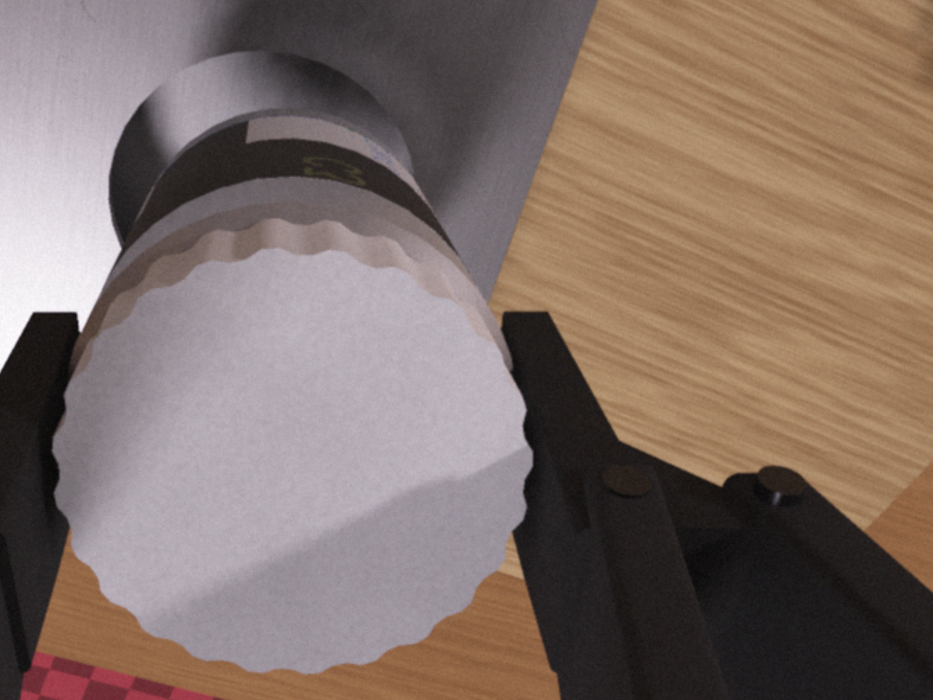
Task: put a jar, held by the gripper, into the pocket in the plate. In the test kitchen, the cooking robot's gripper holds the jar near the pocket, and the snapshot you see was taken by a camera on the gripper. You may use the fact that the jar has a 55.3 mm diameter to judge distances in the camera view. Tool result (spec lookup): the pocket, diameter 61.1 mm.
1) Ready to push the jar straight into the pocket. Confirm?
No. Swing the jar's tail end 11.1 degrees farther from the camera, pivoting on its leading end. Shift the jar 4.8 mm left and 3.1 mm closer to the camera. Then guide it straight in.
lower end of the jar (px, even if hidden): [285, 256]
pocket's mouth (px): [262, 204]
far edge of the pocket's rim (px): [259, 335]
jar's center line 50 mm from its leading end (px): [288, 354]
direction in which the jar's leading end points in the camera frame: [-0.01, -0.37, 0.93]
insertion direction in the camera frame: [0.00, -0.54, 0.84]

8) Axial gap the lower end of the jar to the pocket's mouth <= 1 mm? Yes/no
no
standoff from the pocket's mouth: 15.7 mm
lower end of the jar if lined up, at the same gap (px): [260, 240]
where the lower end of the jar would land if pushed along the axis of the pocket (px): [285, 219]
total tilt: 11.1 degrees
